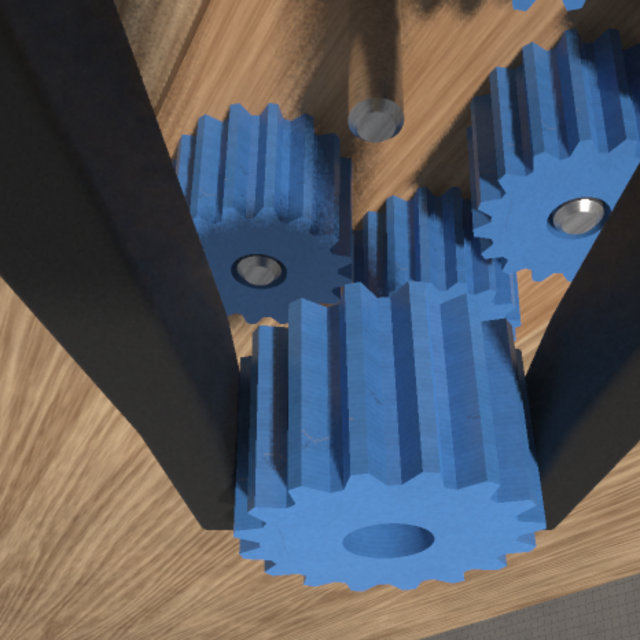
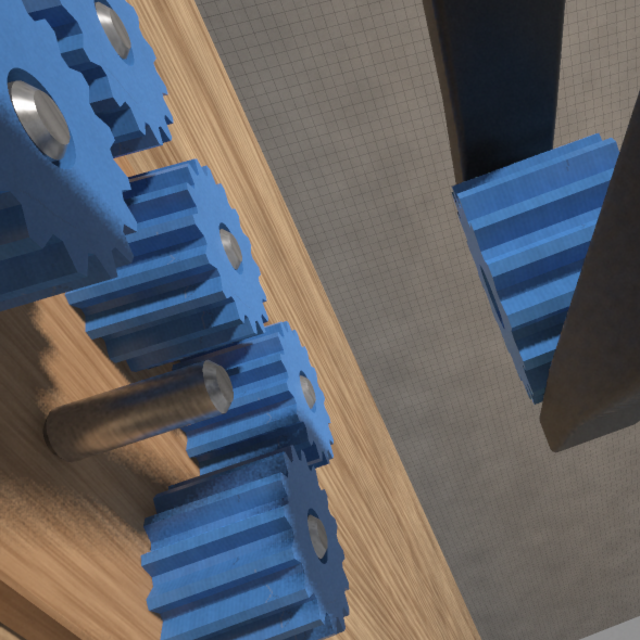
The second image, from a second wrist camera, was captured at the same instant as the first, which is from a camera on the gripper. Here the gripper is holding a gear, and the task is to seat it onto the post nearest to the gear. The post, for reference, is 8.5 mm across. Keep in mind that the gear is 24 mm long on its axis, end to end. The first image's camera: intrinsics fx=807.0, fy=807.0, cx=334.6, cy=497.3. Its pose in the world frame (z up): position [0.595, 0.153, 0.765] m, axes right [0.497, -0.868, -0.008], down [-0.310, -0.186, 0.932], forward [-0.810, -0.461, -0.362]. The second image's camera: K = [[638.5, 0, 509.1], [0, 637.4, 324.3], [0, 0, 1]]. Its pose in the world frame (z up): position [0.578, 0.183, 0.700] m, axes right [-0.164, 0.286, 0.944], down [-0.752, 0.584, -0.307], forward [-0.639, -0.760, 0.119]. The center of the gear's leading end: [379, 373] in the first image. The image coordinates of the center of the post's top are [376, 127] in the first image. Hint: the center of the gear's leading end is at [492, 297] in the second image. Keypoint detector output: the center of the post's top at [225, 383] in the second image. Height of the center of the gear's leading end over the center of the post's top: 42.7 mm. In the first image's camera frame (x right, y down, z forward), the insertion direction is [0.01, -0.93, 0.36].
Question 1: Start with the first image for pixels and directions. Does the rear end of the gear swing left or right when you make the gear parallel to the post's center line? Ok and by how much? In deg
2° left
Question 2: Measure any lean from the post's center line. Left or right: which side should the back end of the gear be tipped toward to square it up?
Left
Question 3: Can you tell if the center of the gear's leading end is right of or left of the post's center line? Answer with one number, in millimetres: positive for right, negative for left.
0.0
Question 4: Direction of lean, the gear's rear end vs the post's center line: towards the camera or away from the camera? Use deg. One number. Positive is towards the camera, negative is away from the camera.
+4
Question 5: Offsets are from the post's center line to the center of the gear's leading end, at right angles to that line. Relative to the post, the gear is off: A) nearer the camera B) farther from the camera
A
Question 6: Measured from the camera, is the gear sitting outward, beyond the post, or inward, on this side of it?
Inward
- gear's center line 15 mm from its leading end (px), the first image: [384, 475]
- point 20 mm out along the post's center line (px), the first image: [377, 235]
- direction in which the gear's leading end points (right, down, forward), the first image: [-0.02, -0.90, 0.43]
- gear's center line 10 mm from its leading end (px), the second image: [550, 274]
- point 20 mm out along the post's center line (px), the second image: [353, 342]
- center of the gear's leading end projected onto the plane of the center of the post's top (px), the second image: [223, 382]
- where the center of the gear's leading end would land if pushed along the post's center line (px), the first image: [376, 123]
